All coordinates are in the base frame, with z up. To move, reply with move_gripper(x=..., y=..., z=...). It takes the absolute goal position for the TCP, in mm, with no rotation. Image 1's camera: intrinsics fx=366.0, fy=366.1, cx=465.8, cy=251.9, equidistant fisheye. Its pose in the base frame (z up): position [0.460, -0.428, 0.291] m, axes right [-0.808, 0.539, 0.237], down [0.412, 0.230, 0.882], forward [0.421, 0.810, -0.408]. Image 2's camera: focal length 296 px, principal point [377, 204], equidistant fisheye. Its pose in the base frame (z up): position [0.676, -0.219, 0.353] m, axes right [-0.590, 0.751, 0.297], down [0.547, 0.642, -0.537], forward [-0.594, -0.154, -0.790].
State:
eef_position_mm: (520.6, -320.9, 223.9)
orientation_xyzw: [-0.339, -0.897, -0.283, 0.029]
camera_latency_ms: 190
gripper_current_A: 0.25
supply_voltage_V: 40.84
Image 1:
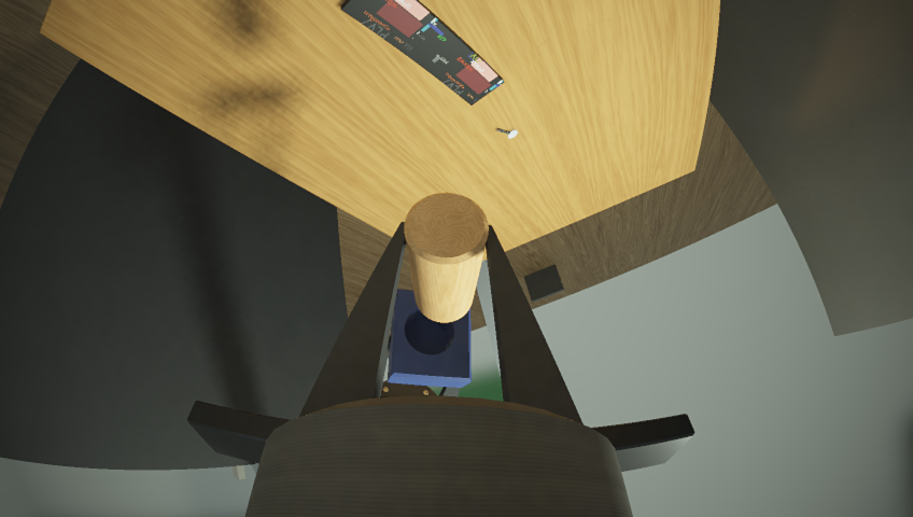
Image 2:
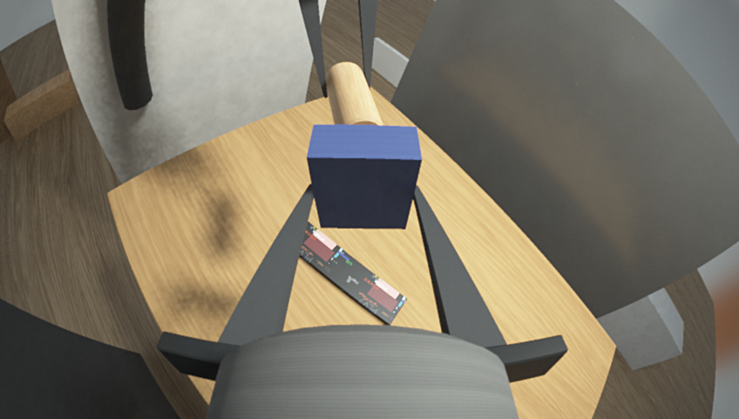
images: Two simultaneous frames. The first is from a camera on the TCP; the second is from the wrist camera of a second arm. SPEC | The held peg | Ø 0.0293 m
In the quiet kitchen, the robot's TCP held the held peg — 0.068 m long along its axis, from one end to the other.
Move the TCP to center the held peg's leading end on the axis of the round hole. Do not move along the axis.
move_gripper(x=521.9, y=-323.0, z=231.6)
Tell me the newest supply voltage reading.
40.84 V
